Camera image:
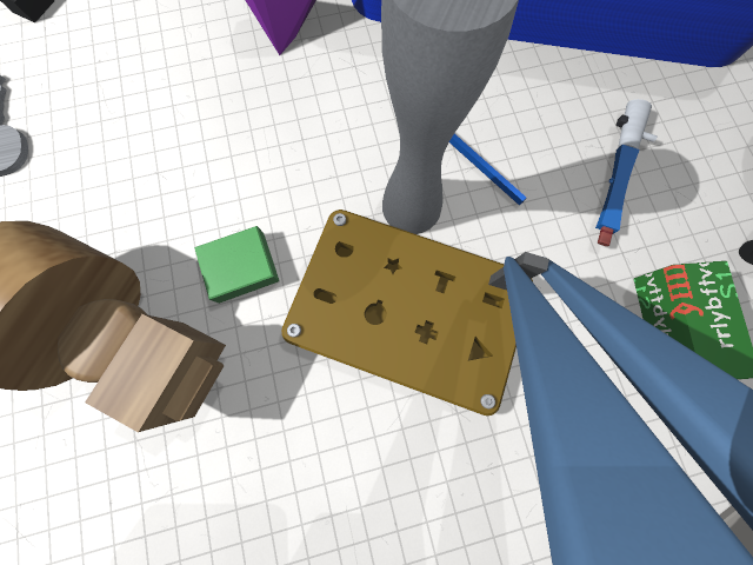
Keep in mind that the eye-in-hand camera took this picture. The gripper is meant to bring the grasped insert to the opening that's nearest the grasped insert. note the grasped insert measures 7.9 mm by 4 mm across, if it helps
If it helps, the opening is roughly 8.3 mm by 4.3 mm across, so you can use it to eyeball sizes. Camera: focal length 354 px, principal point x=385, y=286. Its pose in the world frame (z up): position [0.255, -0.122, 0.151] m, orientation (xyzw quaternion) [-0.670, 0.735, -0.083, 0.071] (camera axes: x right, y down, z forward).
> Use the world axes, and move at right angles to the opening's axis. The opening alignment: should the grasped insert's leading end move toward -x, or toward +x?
-x
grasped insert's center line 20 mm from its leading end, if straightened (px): x=517, y=270
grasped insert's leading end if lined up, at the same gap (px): x=495, y=299
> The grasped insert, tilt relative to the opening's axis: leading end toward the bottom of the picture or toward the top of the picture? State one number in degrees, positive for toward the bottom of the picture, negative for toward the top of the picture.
0
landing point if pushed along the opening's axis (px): x=496, y=284
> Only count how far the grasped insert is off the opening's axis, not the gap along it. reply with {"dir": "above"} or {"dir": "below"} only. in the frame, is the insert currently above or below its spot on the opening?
{"dir": "above"}
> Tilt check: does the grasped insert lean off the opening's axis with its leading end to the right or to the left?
left
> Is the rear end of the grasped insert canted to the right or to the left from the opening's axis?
right
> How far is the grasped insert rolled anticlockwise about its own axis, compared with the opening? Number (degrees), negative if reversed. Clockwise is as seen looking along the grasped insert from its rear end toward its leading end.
+3
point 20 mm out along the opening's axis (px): x=511, y=290
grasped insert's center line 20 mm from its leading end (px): x=520, y=270
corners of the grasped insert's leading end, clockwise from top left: x=490, y=275, x=509, y=281, x=507, y=290, x=488, y=284
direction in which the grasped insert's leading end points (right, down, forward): [-0.06, 0.21, 0.98]
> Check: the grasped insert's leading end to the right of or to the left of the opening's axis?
right
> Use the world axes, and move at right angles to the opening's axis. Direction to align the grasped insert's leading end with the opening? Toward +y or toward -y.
+y
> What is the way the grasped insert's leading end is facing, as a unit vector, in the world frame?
[0.01, 0.05, -1.00]
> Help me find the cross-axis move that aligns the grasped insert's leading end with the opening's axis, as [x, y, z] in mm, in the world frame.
[-6.4, 2.3, 0.0]
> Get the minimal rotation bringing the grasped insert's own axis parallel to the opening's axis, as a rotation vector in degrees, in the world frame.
[-3, 1, 0]
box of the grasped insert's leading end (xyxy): [488, 275, 509, 290]
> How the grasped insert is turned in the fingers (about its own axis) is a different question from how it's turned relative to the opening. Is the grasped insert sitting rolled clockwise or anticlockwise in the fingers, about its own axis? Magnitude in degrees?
17° clockwise
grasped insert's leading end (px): x=498, y=283
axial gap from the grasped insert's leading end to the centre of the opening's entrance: 3 mm
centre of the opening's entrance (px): x=493, y=300
